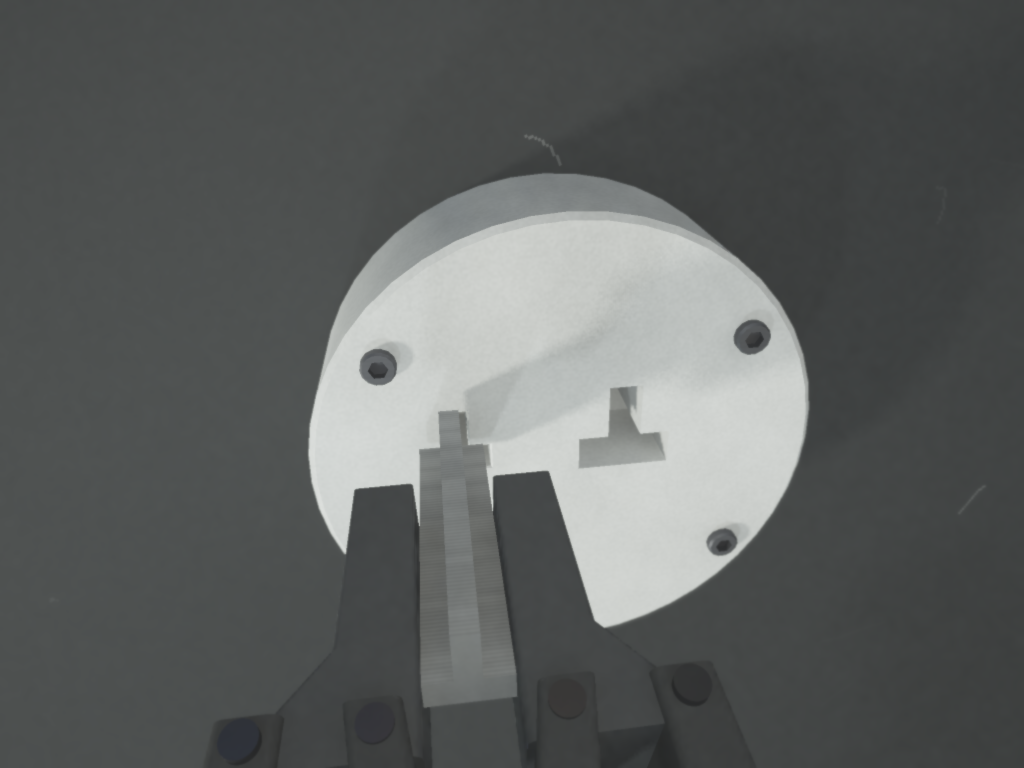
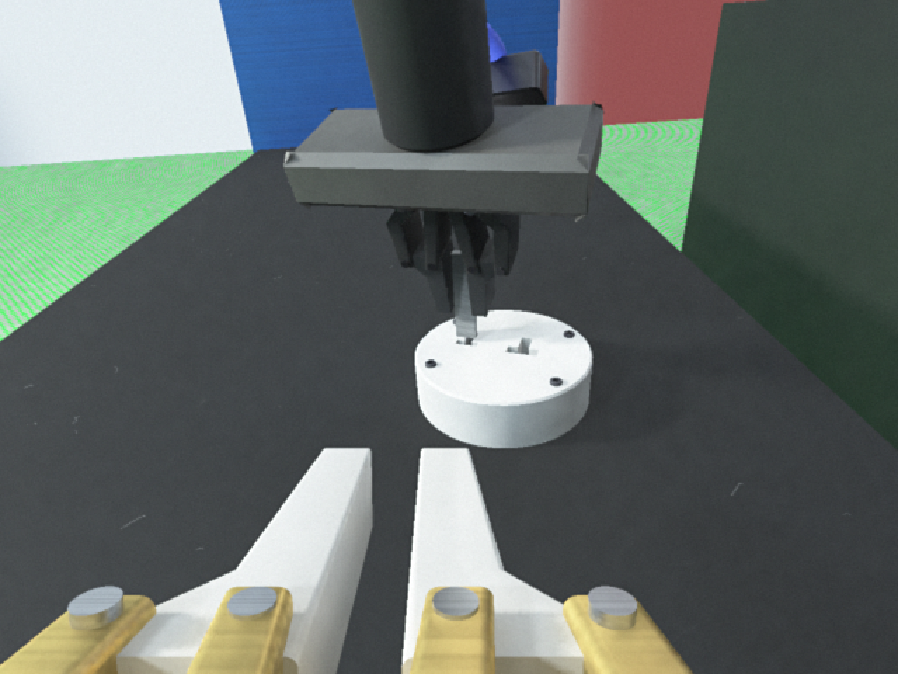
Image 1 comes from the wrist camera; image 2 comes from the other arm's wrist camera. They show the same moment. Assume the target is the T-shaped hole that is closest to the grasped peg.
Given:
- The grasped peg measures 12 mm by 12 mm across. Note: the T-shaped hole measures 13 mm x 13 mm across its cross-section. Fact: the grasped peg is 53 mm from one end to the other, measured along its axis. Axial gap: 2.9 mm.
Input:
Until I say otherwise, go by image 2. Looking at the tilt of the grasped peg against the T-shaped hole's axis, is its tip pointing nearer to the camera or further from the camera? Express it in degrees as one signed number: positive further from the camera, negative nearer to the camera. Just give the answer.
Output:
0
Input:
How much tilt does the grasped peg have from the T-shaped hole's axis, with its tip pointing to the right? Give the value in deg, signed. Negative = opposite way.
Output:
0
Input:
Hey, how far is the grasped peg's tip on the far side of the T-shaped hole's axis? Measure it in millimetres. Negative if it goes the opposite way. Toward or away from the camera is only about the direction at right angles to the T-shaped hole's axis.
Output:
3.1
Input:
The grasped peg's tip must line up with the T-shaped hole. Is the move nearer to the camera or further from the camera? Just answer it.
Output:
nearer
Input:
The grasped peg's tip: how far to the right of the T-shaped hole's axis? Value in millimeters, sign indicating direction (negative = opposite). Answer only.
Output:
-0.1
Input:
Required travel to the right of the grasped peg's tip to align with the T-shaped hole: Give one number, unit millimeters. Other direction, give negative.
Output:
0.1
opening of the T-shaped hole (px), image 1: (456, 442)
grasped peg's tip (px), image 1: (450, 438)
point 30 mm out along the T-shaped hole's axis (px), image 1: (466, 547)
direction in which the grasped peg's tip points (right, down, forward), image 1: [-0.11, -0.48, 0.87]
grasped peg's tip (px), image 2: (468, 332)
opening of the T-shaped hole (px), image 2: (469, 339)
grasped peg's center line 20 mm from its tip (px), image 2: (467, 302)
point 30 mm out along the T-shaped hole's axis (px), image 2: (467, 294)
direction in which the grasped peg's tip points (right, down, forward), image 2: [0.07, 0.87, 0.49]
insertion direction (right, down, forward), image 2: [0.06, 0.87, 0.50]
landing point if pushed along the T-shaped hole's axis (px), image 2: (468, 336)
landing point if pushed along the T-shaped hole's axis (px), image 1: (449, 429)
